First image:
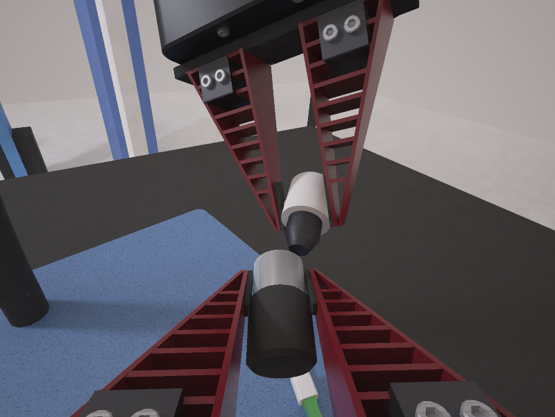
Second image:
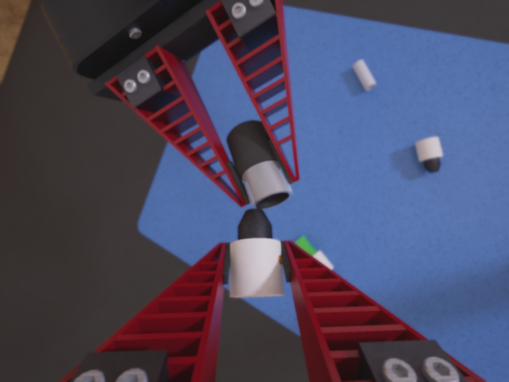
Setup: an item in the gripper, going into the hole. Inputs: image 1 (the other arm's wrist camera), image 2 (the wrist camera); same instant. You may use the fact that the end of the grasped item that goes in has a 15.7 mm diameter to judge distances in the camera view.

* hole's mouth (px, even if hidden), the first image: [278, 264]
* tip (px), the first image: [298, 250]
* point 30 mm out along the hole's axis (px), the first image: [276, 215]
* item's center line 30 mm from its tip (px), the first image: [310, 198]
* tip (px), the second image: [254, 211]
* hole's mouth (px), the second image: [272, 201]
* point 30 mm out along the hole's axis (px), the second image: [295, 261]
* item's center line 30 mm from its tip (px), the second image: [256, 278]
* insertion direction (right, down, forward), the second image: [-0.31, -0.88, 0.37]
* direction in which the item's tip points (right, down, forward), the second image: [-0.03, -0.92, 0.39]
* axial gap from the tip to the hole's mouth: 0.003 m
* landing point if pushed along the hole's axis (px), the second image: [252, 206]
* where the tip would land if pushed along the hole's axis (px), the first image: [299, 255]
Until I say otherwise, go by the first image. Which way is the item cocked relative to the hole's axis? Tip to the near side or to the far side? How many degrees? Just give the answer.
far side, 5.9 degrees
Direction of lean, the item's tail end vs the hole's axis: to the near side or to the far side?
near side
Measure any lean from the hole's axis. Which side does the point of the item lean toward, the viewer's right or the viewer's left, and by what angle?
The viewer's left, 15.4°
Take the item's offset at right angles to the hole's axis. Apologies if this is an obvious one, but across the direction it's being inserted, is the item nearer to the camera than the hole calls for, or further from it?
nearer
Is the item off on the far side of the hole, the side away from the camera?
No
